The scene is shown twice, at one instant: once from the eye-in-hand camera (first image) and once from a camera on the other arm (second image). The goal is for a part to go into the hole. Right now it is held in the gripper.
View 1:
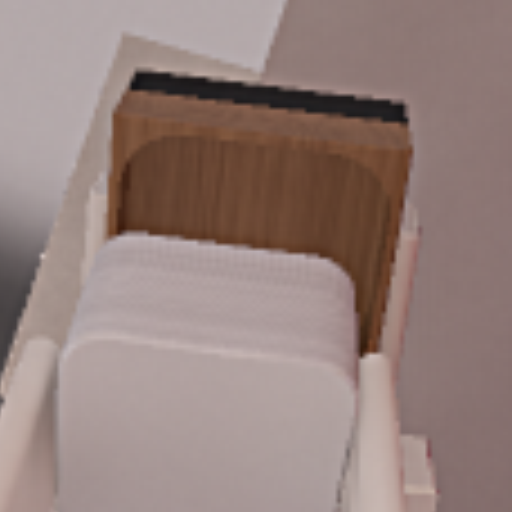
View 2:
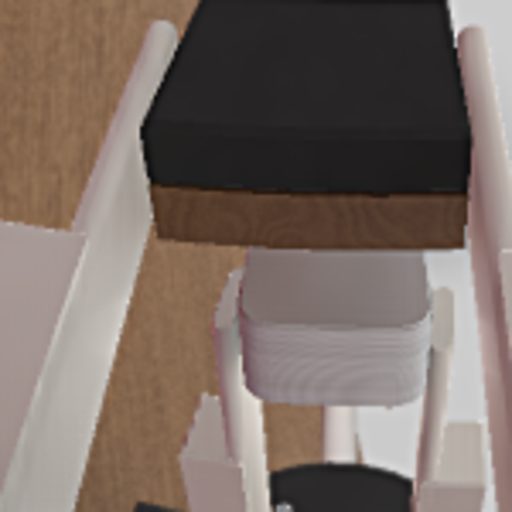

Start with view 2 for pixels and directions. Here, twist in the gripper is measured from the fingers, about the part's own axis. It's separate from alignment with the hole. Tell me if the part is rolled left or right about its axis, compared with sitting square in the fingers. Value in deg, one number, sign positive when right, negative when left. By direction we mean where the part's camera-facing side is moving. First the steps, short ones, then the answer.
Across its leading end, its midline runs from [247, 262] to [426, 267]
Square in the fingers, that would run from [249, 256] to [426, 273]
So it's rolled about 6° right
Answer: +6

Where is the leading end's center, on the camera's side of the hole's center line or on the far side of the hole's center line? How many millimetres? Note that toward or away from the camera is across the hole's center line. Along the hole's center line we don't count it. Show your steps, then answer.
View 2: leading end at [336, 266], hole at [318, 163]
View 1: leading end at [215, 351], hole at [246, 267]
Let g be the gap along the axis, d the offset away from view 2's camera, and s the offset to the right in view 2
s ≈ 2.5 mm
In view 2 it looks 21.7 mm out along the axis: 0.8 g - 0.6 d + 0.01 s = 21.7
In view 1 it looks 12.6 mm out along the axis: 0.48 g - 0.88 d - 0.03 s = 12.6
Solving: g = 27.6 mm, d = 0.6 mm
Answer: Far side, 0.6 mm

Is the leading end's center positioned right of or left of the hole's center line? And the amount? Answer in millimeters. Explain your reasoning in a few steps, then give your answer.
Leading end at [336, 266], hole at [318, 163]
Gap along the axis ≈ 28.0 mm
Pushed straight in, it lands at [332, 160]
Its miss has a component of 14.0 px right
Scale that way ≈ 5.57 px/mm
Offset = 14.0 / 5.57 = 2.5 mm
Answer: Right, 2.5 mm

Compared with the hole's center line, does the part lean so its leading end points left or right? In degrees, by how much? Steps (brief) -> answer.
Leading end at [336, 266]
20 mm back along its center line: [336, 333]
If it were straight, that would be at [339, 329]
The difference has a component of 3.3 px left
At about 4.8 px/mm, that's 3.3 / 4.8 = 0.7 mm
Its back end leans asin(0.7 / 20) = 2° that way, so its leading end points right
Answer: Right, 2°

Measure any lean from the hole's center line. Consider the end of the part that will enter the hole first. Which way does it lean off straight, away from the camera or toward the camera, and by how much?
Away from the camera, 3°

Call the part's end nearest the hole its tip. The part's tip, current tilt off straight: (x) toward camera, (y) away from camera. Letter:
y

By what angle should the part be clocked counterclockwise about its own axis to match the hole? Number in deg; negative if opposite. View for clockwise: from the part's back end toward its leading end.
+1
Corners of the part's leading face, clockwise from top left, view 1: [99, 228], [356, 262], [319, 455], [89, 425]
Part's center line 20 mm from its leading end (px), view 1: [202, 442]
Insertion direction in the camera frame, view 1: [0.05, -0.26, 0.97]
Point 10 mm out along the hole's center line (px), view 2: [320, 204]
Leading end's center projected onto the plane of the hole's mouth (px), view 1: [232, 259]
